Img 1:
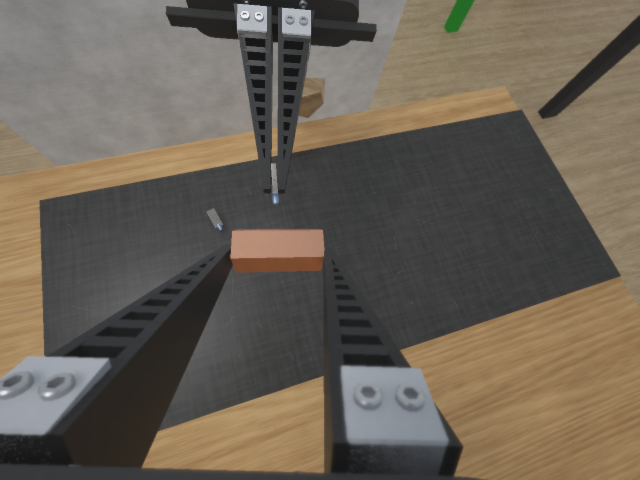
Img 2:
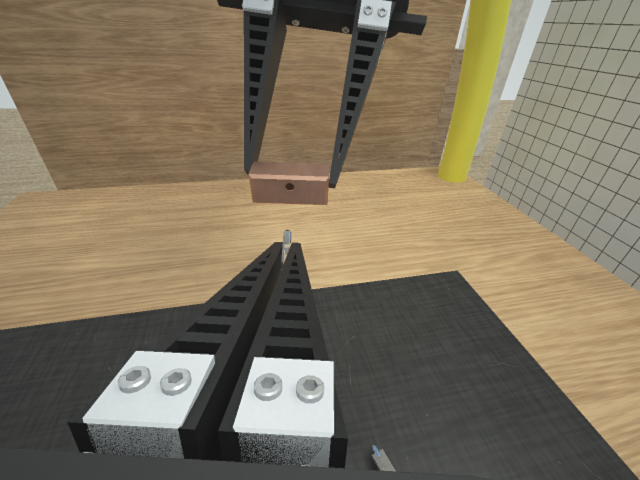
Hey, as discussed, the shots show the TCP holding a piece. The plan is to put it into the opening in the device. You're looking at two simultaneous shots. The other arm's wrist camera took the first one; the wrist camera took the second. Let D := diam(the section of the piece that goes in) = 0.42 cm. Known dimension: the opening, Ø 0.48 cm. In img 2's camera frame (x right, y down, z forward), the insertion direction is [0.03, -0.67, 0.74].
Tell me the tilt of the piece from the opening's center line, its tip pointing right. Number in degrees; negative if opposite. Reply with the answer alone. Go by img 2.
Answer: -3.0
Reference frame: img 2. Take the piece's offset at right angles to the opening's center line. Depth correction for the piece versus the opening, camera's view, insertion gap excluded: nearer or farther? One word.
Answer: nearer
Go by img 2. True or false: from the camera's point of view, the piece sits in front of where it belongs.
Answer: False
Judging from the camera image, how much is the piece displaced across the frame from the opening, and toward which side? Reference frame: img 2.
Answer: 2.9 mm toward the right
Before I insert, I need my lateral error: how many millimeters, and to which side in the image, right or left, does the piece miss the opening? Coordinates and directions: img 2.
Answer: 2.9 mm, right
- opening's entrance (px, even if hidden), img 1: x=277, y=233
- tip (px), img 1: x=276, y=204
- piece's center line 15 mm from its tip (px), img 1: x=274, y=183
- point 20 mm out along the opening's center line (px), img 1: x=277, y=200
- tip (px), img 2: x=287, y=231
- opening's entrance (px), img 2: x=289, y=187
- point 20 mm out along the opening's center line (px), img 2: x=285, y=208
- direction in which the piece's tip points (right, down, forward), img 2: [-0.03, -0.67, 0.74]
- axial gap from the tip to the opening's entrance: 24.7 mm
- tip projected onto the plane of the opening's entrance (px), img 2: x=292, y=204
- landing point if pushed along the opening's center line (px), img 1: x=276, y=243
